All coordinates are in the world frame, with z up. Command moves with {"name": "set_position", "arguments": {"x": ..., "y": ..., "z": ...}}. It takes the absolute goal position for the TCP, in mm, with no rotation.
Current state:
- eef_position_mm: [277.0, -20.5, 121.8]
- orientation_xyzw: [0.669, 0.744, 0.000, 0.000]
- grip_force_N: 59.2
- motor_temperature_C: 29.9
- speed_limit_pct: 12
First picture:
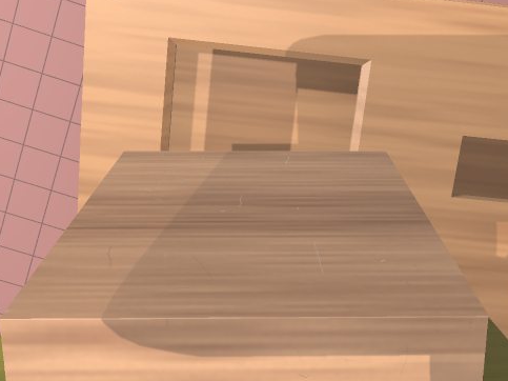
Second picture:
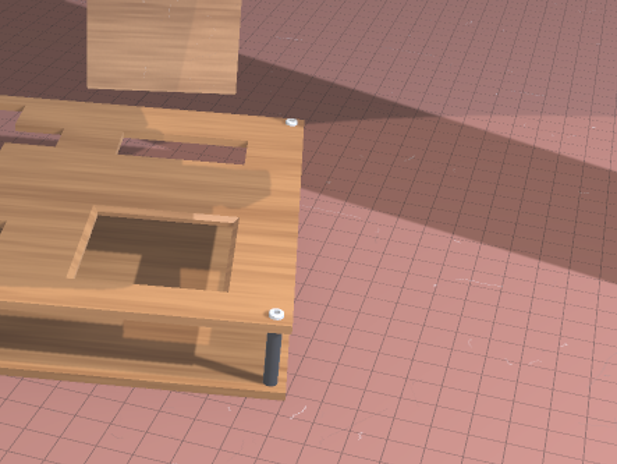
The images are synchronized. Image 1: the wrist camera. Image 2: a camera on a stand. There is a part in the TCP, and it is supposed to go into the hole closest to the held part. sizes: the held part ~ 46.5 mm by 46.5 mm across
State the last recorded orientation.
[0.669, 0.744, 0.000, 0.000]
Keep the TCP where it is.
{"name": "set_position", "arguments": {"x": 277.0, "y": -20.5, "z": 121.8}}
